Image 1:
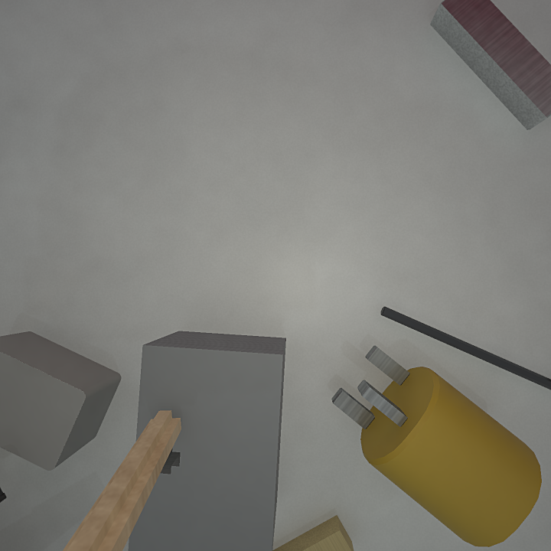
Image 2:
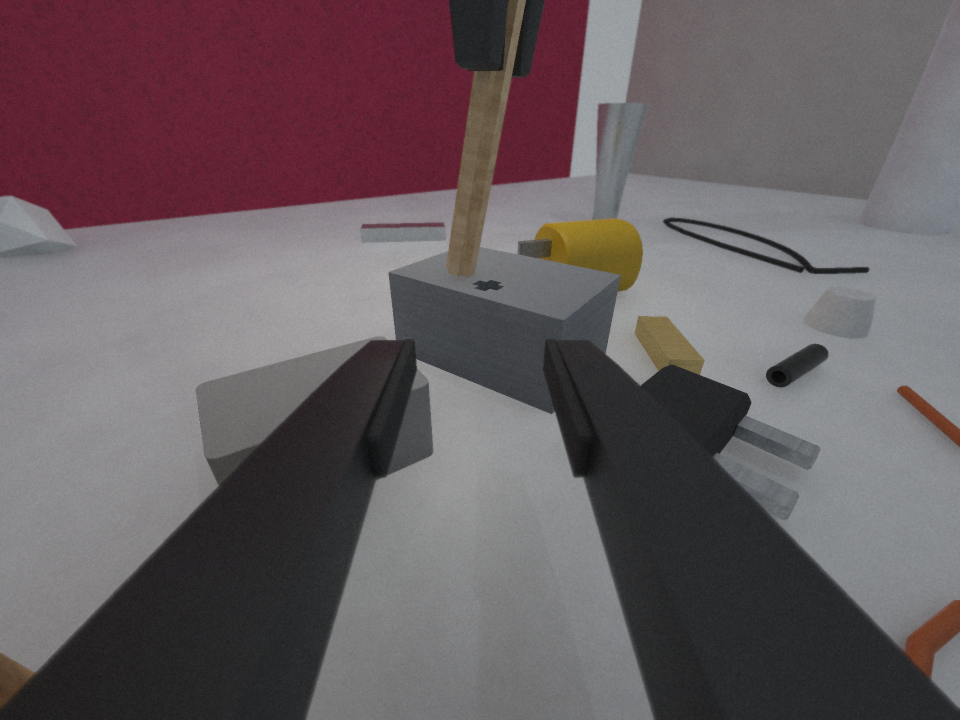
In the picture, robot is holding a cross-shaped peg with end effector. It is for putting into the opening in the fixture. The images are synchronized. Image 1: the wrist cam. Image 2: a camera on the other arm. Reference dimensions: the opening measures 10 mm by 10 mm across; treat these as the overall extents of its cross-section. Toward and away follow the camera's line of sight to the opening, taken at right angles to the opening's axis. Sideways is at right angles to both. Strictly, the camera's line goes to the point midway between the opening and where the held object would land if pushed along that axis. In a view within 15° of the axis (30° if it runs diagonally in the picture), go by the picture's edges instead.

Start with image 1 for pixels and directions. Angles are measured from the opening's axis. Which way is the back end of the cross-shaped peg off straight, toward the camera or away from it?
Away from the camera, by 5°.
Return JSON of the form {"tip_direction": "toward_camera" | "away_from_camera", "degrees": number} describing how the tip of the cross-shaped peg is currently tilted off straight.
{"tip_direction": "toward_camera", "degrees": 5}
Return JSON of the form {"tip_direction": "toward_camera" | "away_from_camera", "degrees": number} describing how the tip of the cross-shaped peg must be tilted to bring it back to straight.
{"tip_direction": "away_from_camera", "degrees": 5}
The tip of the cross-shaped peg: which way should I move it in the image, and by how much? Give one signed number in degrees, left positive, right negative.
-9°
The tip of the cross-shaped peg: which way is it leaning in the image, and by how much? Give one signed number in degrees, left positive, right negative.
9°
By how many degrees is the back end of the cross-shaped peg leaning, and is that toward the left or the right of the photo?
9°, toward the right.
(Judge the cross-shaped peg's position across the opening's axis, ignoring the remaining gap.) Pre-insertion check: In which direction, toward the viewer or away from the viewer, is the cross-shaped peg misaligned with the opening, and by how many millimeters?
Toward the viewer, 10 mm
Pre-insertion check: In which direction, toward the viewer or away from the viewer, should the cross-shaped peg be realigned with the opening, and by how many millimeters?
Away from the viewer, 10 mm
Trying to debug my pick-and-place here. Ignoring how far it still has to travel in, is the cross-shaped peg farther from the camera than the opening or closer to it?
Closer
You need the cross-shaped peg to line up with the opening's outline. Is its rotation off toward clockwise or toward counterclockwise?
It's off toward counterclockwise.
